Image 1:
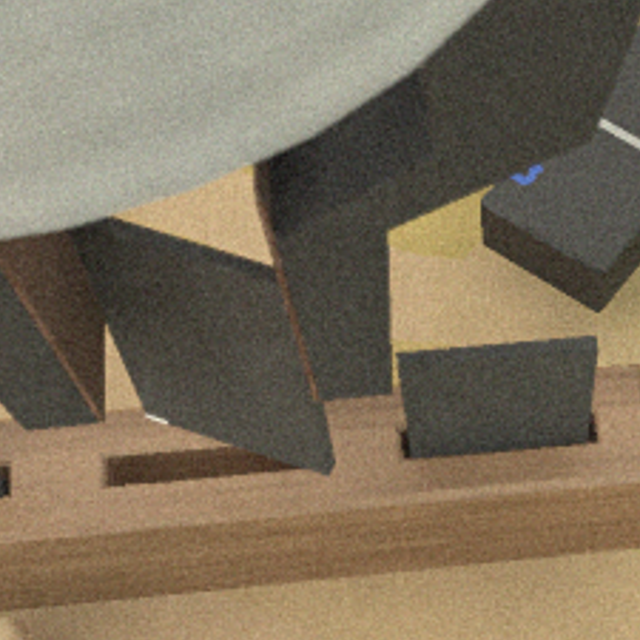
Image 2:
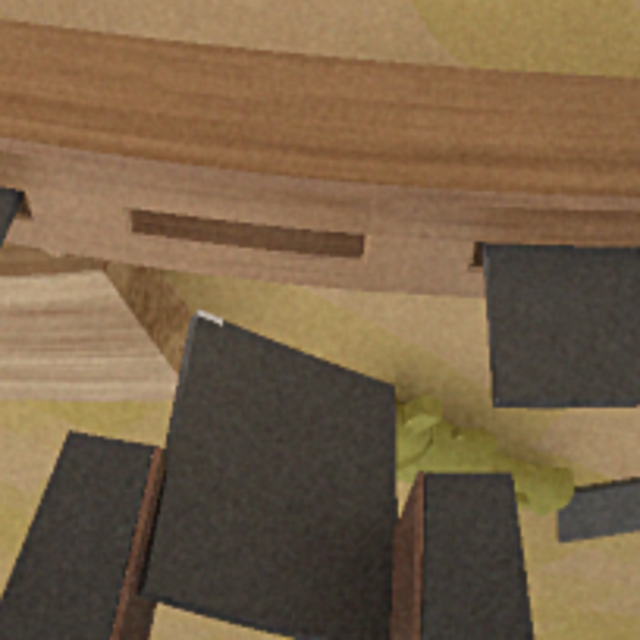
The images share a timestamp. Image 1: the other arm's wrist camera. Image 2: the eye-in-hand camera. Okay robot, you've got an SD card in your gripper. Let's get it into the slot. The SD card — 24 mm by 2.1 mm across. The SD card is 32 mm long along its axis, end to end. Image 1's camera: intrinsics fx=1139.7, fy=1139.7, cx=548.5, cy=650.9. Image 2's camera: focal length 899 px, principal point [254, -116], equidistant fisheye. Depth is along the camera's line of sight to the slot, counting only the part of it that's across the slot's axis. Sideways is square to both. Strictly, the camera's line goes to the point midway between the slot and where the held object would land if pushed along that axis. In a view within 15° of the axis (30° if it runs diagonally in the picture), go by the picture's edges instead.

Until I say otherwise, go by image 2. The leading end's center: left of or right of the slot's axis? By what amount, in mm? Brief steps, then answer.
Leading end at [295, 354], slot at [245, 238]
Gap along the axis ≈ 11.8 mm
Pushed straight in, it lands at [305, 270]
Its miss has a component of 63.3 px right
Scale that way ≈ 8.89 px/mm
Offset = 63.3 / 8.89 = 7.1 mm
Answer: 7.1 mm right

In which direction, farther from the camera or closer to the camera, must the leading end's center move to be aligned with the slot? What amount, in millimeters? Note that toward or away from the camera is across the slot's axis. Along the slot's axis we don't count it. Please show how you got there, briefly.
Image 2: leading end at [295, 354], slot at [245, 238]
Image 1: leading end at [241, 441], slot at [206, 461]
Let g be the gap along the axis, d the offset away from image 2's camera, and s the offset to the right in image 2
s ≈ 7.1 mm
In image 2 it looks 11.6 mm out along the axis: 0.77 g + 0.64 d - 0.03 s = 11.6
In image 1 it looks 0.5 mm out along the axis: 0.54 g - 0.77 d - 0.34 s = 0.5
Solving: g = 11.7 mm, d = 4.4 mm
Answer: 4.4 mm closer

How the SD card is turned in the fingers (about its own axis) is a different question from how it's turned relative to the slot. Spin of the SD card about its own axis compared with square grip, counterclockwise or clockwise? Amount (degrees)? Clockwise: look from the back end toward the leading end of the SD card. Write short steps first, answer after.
Across its leading end, its midline runs from [194, 313] to [390, 388]
Square in the fingers, that would run from [182, 343] to [409, 360]
So it's rolled about 27° clockwise
Answer: 27 deg clockwise

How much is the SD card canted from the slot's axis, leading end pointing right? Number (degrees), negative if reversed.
-1

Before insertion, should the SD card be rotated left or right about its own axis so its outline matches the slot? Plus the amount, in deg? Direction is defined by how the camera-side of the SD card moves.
26 deg left

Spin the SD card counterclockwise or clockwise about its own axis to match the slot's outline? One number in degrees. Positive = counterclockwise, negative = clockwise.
26
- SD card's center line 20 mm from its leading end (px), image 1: [204, 329]
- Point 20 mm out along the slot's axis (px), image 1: [163, 375]
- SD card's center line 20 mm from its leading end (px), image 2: [282, 515]
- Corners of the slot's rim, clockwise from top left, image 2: [128, 210], [366, 237], [362, 262], [130, 236]
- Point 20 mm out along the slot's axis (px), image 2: [218, 389]
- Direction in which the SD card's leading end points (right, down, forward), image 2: [0.09, -0.37, 0.92]
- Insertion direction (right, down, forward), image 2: [0.12, -0.45, 0.88]
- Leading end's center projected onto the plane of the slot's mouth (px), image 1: [261, 487]

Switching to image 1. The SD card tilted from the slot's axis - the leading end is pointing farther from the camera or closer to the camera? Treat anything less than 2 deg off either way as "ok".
Closer

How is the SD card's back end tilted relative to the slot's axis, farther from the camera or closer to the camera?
Farther
